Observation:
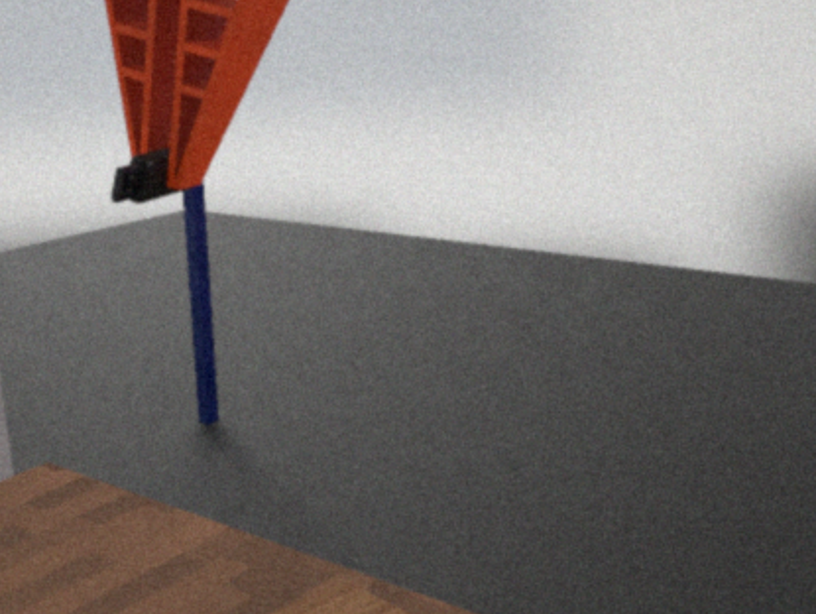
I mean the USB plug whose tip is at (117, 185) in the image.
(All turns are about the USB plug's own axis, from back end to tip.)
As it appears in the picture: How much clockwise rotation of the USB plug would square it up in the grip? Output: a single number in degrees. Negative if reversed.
-5.7

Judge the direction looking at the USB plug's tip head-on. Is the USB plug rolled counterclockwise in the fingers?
No
